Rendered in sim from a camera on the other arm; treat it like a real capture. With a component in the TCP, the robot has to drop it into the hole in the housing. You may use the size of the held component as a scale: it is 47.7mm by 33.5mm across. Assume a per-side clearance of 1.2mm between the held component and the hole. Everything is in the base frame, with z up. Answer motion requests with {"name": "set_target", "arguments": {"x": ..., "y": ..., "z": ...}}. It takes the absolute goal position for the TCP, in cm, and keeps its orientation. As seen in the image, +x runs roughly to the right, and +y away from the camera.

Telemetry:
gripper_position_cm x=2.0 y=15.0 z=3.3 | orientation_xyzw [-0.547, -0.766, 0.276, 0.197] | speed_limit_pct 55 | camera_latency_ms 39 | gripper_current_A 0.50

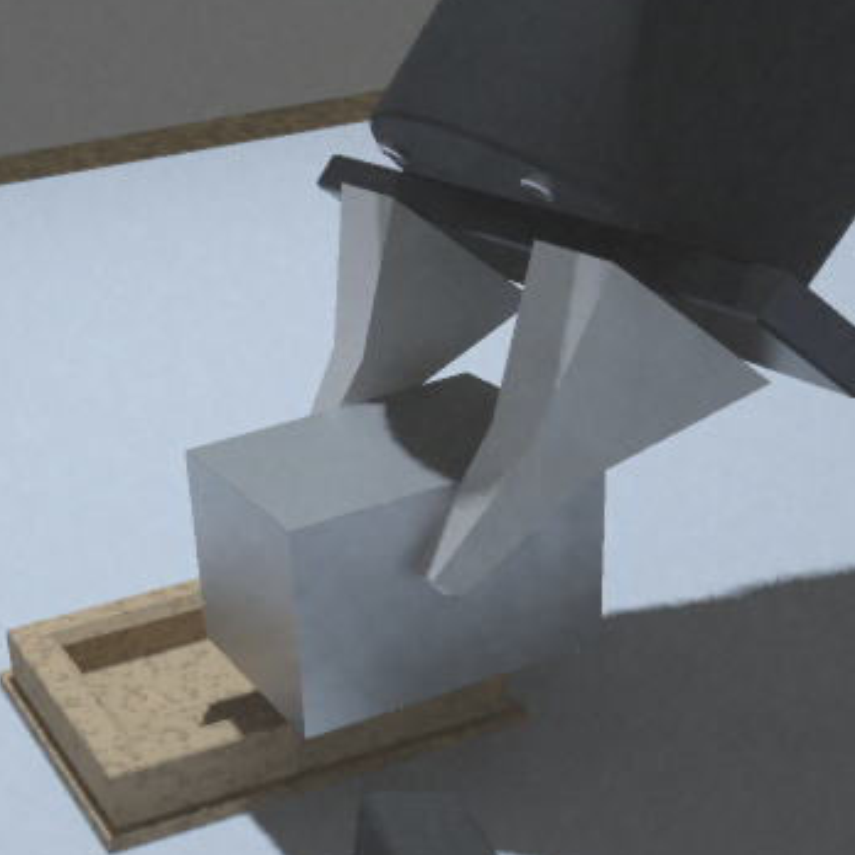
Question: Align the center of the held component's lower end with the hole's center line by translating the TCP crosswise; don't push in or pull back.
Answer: {"name": "set_target", "arguments": {"x": -0.2, "y": 16.0, "z": 3.3}}
